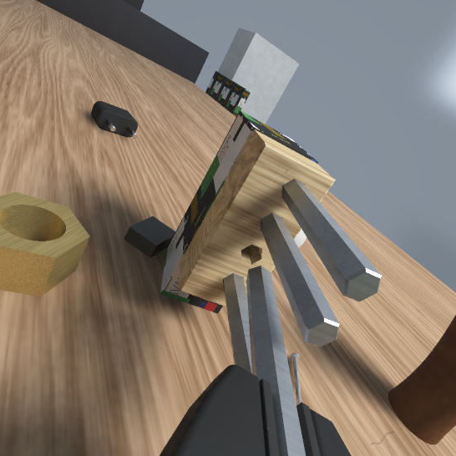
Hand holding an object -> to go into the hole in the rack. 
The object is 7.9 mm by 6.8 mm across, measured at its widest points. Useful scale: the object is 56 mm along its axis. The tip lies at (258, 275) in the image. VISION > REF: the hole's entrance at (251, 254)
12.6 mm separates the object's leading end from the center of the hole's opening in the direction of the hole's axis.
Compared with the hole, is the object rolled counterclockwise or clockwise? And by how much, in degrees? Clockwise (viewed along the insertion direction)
Clockwise, 9°
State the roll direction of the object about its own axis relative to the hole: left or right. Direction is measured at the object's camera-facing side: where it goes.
Right
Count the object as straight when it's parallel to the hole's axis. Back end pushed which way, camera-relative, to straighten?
Away from the camera.
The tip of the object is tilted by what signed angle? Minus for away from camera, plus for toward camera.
-5°
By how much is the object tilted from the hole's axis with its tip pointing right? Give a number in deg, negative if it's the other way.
5
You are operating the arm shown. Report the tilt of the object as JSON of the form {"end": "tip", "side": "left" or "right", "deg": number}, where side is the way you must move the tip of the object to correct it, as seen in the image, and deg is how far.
{"end": "tip", "side": "left", "deg": 5}
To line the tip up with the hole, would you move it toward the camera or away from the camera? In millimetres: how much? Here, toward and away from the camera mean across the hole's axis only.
Away, 1 mm
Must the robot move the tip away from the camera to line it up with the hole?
Yes
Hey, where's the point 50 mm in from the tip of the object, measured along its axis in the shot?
(279, 445)
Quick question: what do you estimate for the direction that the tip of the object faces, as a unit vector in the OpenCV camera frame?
[0.03, -0.39, 0.92]
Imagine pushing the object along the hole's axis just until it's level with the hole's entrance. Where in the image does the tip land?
(251, 252)
